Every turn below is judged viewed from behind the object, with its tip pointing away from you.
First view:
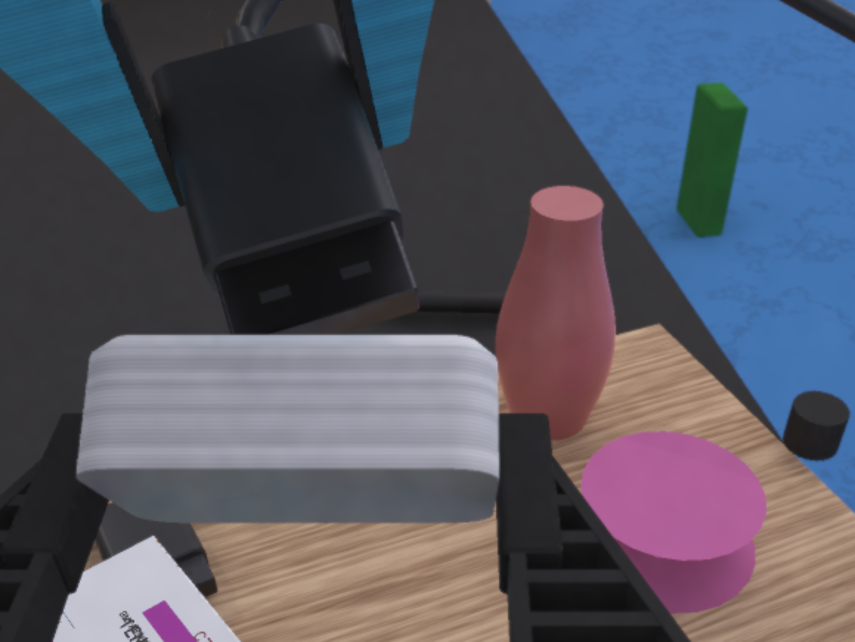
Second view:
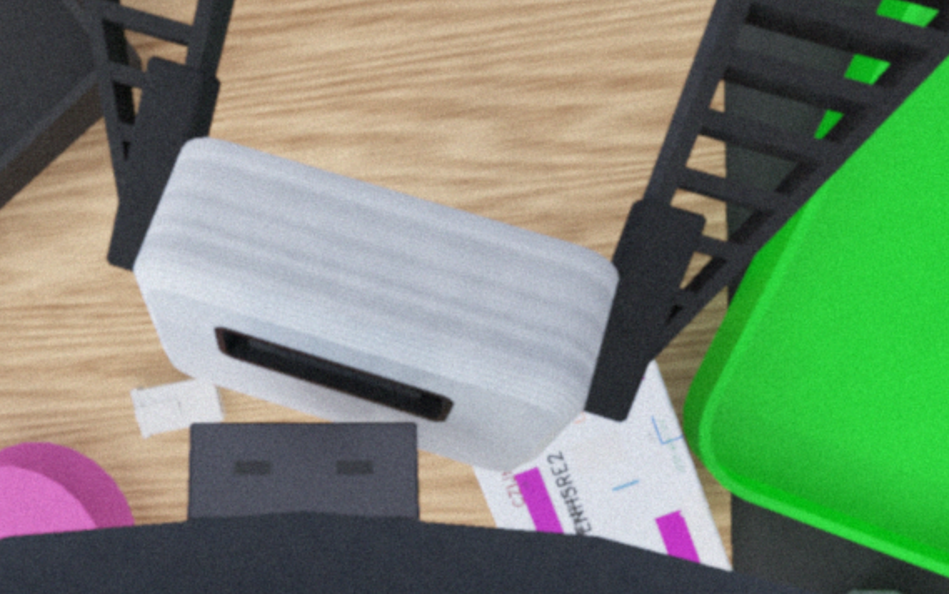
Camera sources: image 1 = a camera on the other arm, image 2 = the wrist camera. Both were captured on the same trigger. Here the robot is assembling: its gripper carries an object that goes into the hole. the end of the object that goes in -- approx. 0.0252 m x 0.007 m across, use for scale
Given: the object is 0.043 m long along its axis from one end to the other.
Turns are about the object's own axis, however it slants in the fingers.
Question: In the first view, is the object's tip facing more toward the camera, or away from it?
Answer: toward
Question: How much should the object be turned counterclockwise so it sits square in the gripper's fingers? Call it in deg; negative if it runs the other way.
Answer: 0
